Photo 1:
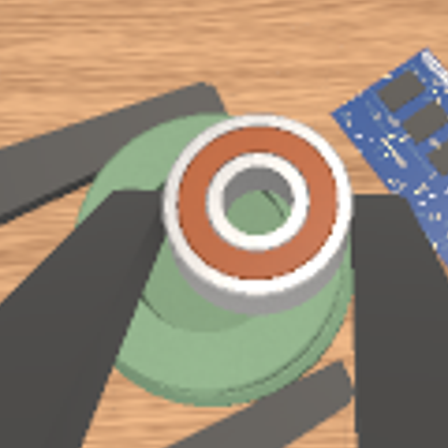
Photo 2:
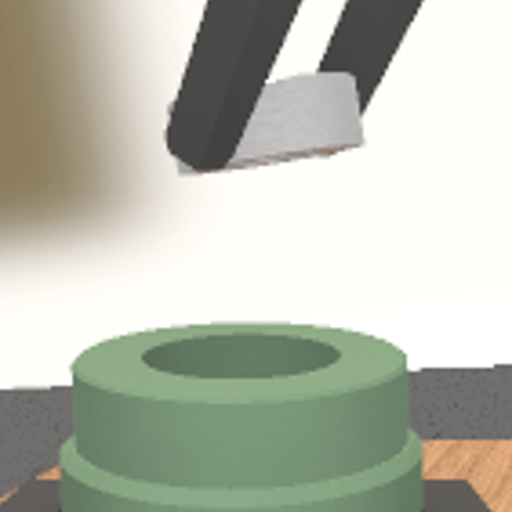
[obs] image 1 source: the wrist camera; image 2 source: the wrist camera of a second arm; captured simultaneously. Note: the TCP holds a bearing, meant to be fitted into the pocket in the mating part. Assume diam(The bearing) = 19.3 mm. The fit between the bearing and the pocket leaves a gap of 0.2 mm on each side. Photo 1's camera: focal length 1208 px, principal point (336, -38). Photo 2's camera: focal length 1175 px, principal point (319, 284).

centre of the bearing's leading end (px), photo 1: (259, 223)
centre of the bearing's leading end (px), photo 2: (271, 159)
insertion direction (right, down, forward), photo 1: [-0.01, 0.34, 0.94]
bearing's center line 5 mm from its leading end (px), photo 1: (258, 207)
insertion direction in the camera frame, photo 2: [0.00, 0.99, 0.17]
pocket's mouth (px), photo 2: (241, 354)

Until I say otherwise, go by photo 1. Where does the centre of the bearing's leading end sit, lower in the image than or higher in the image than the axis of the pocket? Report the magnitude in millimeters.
0.3 mm higher
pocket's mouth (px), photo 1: (208, 247)
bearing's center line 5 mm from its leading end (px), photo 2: (263, 111)
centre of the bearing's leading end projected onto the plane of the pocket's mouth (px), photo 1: (268, 245)
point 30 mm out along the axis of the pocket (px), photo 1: (179, 211)

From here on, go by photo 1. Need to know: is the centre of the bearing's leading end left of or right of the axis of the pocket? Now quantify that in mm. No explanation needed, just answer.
7.2 mm right
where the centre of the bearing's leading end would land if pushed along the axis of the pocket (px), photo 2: (273, 340)
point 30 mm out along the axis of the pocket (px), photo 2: (238, 47)

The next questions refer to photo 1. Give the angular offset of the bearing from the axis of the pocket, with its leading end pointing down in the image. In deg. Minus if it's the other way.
11.1

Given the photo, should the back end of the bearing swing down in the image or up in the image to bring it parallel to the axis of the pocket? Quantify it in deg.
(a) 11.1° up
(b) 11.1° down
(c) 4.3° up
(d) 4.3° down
b
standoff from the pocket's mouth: 18.9 mm
